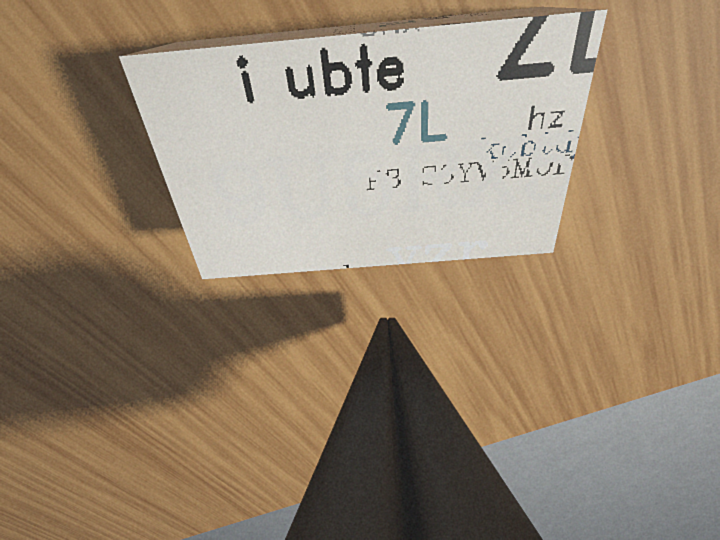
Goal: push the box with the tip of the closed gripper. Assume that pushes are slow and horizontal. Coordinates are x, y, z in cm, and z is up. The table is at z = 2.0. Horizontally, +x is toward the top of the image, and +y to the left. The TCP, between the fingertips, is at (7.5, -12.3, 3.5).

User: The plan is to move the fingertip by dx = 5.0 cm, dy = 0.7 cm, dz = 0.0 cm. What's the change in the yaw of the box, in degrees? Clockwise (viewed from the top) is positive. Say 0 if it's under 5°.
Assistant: 0

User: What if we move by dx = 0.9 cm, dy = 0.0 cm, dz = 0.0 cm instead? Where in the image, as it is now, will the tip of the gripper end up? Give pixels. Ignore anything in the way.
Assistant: (387, 309)
